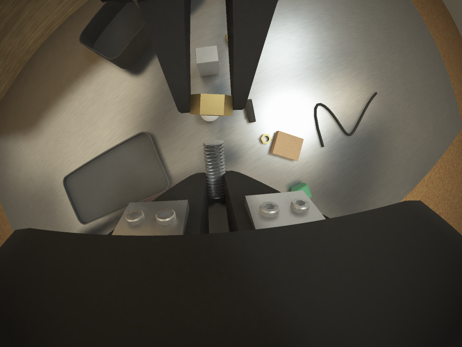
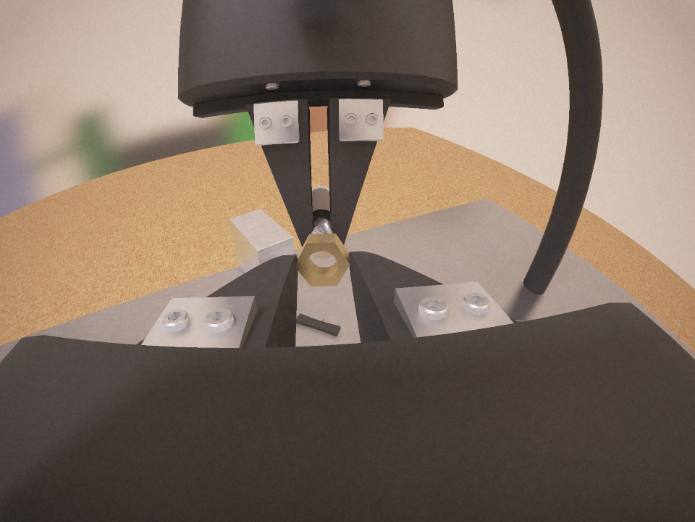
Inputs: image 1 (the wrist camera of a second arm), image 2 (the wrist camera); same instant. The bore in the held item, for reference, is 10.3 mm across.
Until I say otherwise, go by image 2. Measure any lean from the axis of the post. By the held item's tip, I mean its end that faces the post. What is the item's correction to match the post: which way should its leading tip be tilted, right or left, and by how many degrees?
Left, 5 degrees

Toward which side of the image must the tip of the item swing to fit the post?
Left

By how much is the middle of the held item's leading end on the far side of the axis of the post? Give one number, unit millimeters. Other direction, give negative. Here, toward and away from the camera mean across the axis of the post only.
-3.1

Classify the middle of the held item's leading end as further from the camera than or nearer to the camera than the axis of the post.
Nearer
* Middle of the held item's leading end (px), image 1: [211, 114]
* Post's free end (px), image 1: [213, 141]
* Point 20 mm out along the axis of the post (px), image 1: [210, 97]
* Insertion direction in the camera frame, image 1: [0.03, 0.94, 0.35]
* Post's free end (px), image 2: [322, 248]
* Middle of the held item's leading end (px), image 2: [323, 254]
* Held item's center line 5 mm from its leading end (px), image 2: [322, 260]
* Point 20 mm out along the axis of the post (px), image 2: [324, 272]
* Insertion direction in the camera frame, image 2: [-0.10, -0.43, 0.90]
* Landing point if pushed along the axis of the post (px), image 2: [323, 241]
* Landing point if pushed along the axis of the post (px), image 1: [212, 142]
